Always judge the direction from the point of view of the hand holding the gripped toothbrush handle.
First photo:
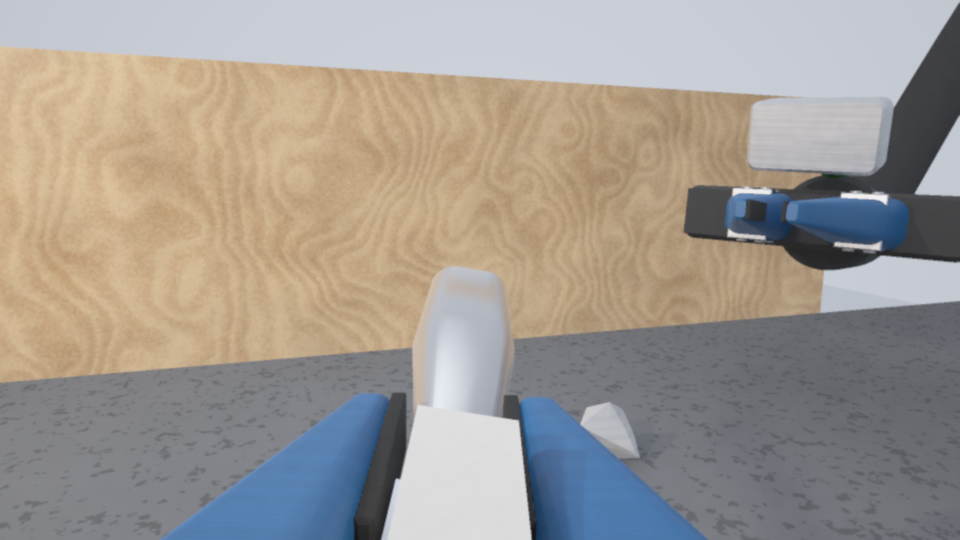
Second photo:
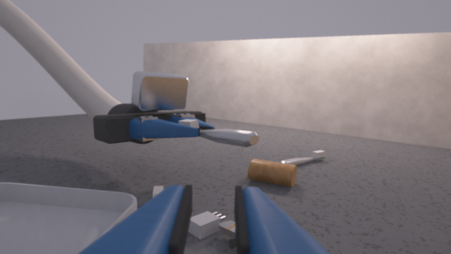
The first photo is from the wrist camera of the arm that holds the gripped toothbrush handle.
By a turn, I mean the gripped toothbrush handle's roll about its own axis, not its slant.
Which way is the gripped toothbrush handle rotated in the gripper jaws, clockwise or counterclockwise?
Clockwise

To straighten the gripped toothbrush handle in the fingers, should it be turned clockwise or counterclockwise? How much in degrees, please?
Counterclockwise, 8°

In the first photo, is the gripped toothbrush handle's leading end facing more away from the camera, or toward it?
Away
